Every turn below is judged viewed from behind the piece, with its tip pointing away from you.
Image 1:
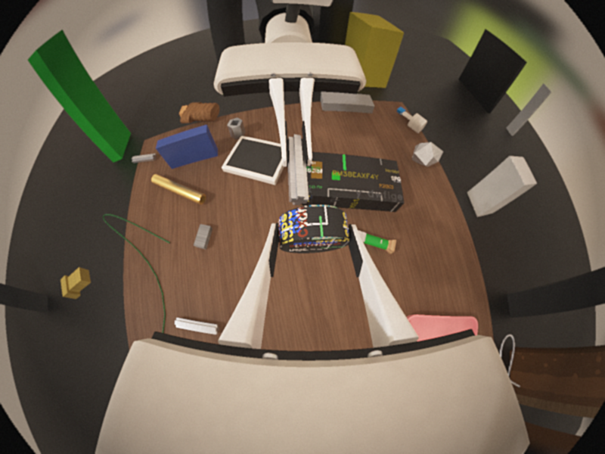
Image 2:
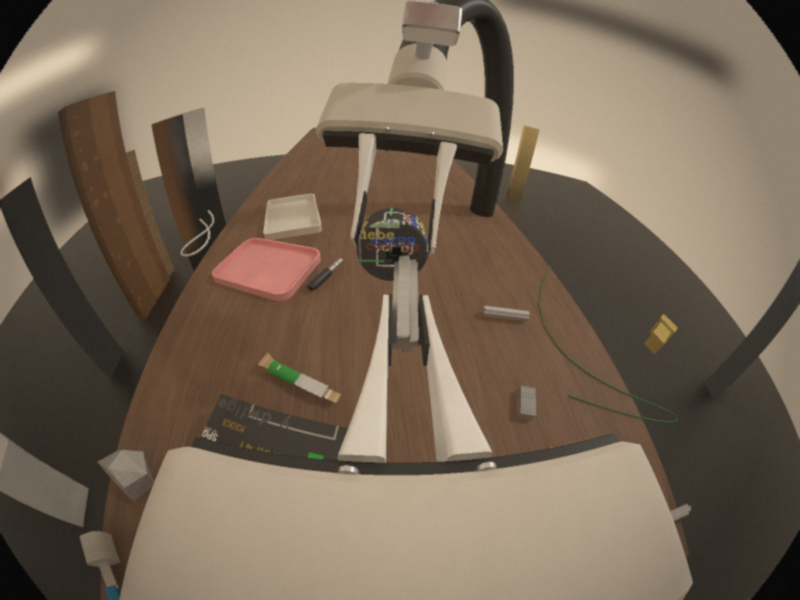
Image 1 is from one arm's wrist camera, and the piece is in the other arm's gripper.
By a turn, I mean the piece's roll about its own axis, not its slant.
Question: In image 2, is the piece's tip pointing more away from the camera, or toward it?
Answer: Away

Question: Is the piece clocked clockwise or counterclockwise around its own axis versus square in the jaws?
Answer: Counterclockwise
